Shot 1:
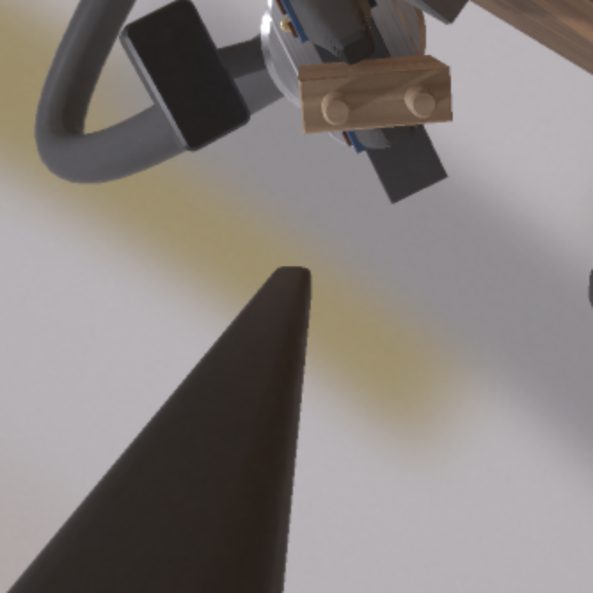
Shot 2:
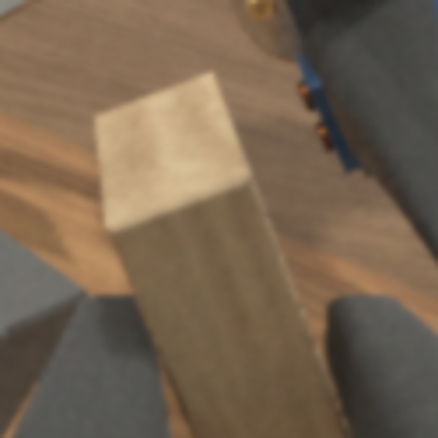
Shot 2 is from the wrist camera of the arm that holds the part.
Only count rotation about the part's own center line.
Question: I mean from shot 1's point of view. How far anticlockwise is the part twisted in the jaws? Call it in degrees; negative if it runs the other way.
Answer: -21.7
